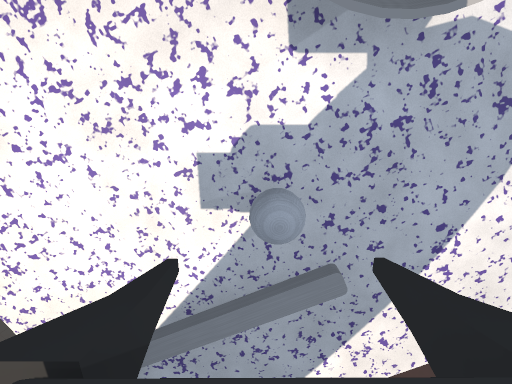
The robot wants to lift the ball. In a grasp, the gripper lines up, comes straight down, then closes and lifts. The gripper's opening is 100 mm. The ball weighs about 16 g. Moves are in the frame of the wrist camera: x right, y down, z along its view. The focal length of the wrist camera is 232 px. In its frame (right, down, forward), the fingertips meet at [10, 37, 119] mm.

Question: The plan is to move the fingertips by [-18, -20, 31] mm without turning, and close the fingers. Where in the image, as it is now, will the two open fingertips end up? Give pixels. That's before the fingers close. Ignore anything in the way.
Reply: [166, 218] and [321, 217]

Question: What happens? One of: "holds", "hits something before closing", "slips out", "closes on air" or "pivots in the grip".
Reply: holds

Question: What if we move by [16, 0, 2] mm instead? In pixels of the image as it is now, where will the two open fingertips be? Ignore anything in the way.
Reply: [210, 263] and [402, 262]

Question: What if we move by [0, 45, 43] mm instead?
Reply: [199, 309] and [341, 308]

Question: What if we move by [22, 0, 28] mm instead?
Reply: [227, 250] and [385, 250]

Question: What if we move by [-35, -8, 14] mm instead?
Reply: [125, 242] and [299, 241]

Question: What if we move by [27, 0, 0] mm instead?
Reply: [230, 264] and [424, 263]

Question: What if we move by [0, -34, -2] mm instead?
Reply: [177, 199] and [375, 198]
